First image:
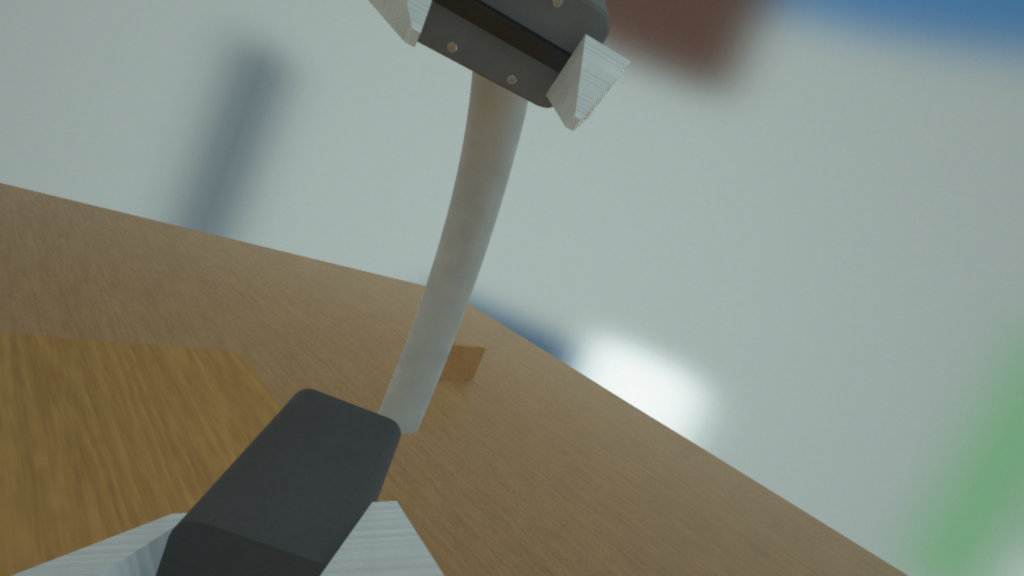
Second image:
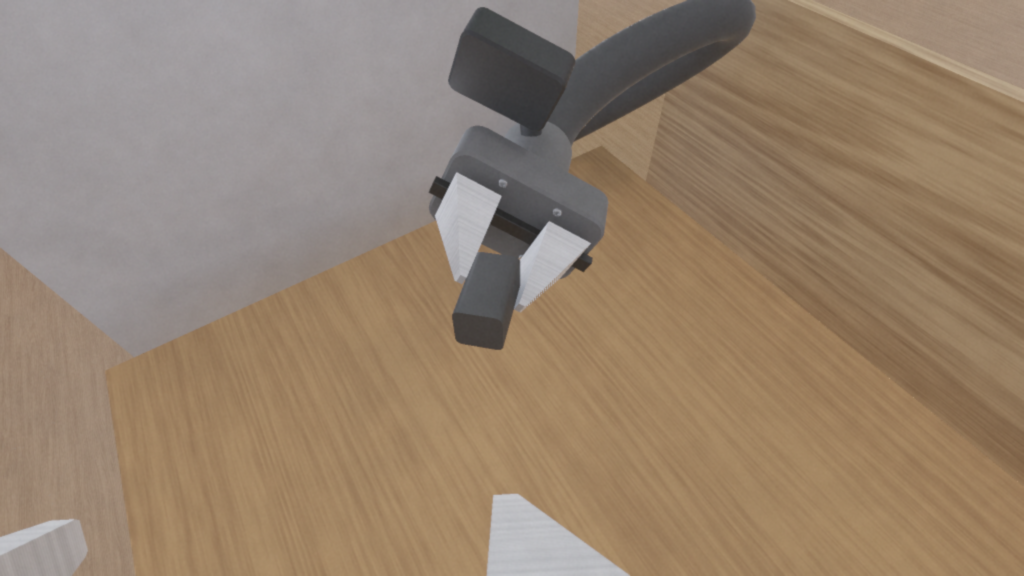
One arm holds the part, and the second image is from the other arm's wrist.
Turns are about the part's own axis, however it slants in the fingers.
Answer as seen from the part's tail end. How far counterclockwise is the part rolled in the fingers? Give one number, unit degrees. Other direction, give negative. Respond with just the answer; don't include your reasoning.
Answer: -27
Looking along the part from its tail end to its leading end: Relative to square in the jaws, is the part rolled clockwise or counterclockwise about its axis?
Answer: Clockwise
